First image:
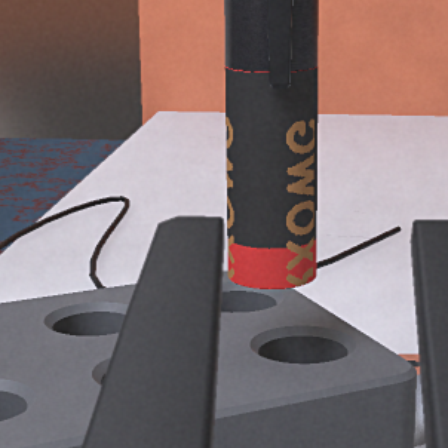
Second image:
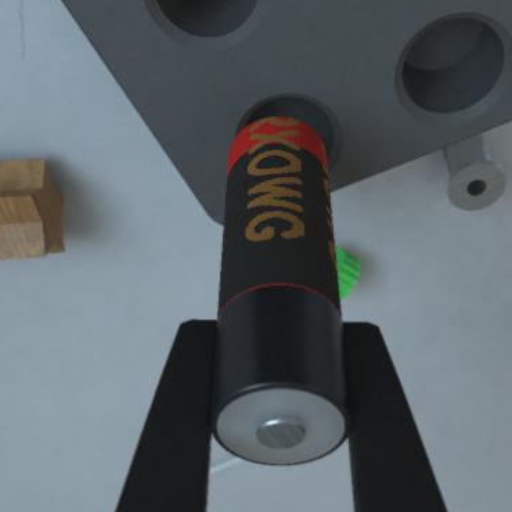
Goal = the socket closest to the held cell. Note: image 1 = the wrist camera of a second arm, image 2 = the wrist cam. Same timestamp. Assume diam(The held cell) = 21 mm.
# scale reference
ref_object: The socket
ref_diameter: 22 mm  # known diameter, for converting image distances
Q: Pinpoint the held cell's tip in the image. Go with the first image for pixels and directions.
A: (272, 276)
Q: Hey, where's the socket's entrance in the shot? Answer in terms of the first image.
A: (303, 344)
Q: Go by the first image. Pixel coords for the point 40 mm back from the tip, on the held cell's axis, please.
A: (271, 109)
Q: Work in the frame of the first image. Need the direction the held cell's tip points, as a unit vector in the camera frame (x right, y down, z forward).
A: [0.00, 0.96, 0.30]
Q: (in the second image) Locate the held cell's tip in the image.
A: (277, 160)
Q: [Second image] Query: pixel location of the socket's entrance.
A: (288, 143)
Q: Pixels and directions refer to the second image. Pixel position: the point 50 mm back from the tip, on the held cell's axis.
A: (279, 330)
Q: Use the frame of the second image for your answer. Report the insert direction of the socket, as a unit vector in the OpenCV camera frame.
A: [0.02, -0.74, 0.67]
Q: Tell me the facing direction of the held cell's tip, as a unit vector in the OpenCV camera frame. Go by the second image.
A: [0.02, -0.74, 0.67]
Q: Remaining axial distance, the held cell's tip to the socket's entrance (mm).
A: 18.2 mm
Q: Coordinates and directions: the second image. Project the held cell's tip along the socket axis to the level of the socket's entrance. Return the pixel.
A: (276, 115)
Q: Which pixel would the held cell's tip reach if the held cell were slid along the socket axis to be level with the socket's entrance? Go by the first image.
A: (272, 348)
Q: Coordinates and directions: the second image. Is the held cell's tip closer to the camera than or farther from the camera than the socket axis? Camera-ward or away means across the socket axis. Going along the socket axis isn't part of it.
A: Closer
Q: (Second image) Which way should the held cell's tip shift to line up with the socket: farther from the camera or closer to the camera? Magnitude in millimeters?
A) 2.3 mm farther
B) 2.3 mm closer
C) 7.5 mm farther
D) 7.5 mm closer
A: C
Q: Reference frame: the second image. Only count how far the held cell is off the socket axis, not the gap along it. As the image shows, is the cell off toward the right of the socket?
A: No
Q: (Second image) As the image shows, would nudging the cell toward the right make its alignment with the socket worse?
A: No
